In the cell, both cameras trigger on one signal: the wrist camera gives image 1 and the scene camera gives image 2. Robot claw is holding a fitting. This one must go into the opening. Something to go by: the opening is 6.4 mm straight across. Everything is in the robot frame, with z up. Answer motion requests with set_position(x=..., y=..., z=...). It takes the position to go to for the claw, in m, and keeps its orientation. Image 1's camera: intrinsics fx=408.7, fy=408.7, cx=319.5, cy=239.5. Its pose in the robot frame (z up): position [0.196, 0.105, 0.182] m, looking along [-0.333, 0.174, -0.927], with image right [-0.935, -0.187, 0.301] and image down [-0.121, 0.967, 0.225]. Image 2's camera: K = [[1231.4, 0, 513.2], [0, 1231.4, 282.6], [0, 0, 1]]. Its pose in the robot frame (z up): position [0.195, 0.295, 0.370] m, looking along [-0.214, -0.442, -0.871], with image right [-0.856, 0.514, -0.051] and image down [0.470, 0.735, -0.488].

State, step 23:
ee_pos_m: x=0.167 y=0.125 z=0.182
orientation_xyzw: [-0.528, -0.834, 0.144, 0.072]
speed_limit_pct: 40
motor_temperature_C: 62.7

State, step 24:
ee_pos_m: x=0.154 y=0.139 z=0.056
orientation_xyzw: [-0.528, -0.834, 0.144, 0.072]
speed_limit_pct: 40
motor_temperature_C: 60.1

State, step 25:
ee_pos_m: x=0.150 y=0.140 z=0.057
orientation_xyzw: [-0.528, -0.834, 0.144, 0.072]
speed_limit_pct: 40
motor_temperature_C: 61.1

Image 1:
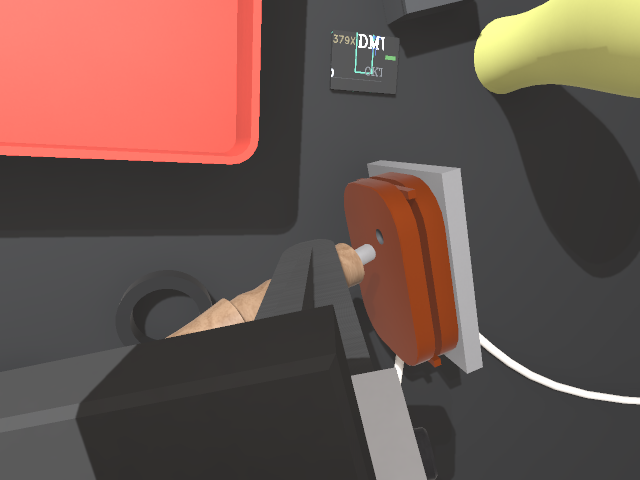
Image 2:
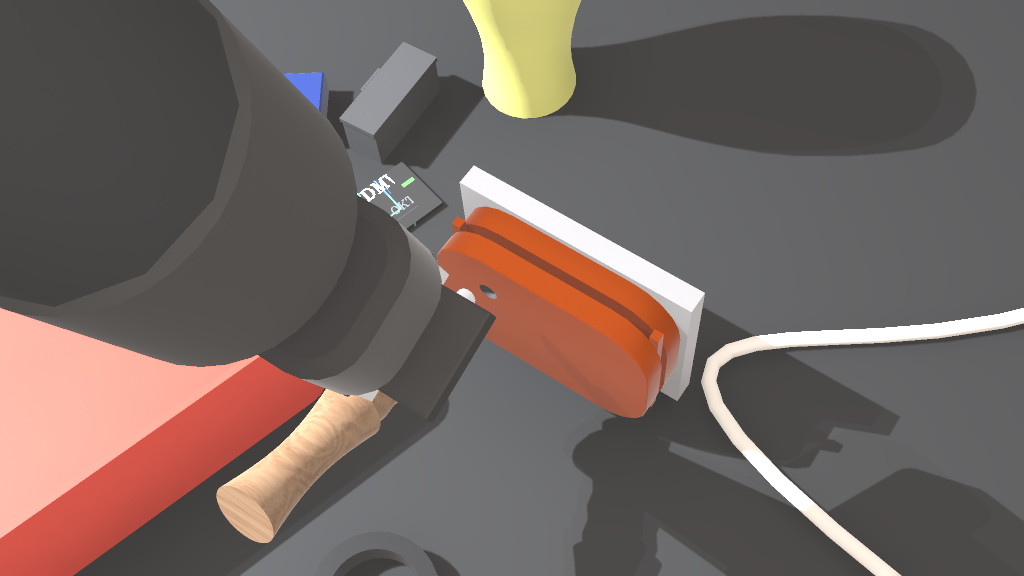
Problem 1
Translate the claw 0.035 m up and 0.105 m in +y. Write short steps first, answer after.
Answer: Now at x=0.150 y=0.140 z=0.057
Move by x=0.000 y=0.105 z=0.035
x: 0.150 + 0.000 = 0.150
y: 0.140 + 0.105 = 0.245
z: 0.057 + 0.035 = 0.092
=> set_position(x=0.150, y=0.245, z=0.092)
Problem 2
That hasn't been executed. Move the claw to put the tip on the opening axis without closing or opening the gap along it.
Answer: set_position(x=0.150, y=0.140, z=0.046)
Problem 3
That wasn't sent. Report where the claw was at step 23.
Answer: x=0.167 y=0.125 z=0.182
